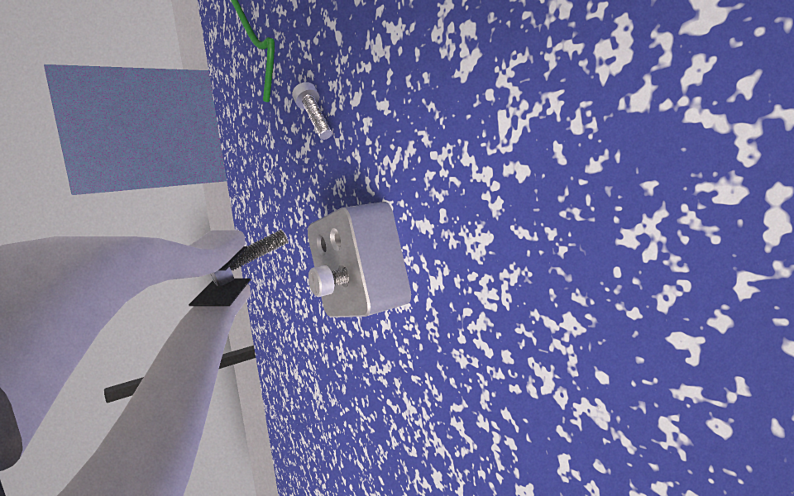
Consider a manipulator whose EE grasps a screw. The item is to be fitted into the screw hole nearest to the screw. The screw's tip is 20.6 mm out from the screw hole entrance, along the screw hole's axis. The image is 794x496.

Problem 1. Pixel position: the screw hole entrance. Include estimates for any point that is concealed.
[335, 239]
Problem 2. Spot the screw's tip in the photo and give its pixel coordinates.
[284, 236]
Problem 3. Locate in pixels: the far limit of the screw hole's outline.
[331, 240]
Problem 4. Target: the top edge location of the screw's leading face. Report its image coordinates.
[280, 229]
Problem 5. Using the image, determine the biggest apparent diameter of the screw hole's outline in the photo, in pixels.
17 px
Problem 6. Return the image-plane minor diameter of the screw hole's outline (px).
7 px
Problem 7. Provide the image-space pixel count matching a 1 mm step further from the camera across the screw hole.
1.1
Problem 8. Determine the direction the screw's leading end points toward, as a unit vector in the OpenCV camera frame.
[0.78, -0.45, 0.44]
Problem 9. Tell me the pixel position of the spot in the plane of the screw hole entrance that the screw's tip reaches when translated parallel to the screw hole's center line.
[334, 228]
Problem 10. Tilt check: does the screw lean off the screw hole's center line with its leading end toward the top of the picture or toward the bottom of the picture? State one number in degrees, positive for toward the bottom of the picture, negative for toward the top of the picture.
-17
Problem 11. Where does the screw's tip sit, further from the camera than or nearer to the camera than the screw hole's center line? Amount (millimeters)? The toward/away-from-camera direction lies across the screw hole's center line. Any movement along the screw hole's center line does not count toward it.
Nearer, 1 mm
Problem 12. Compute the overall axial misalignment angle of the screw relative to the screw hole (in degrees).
17°
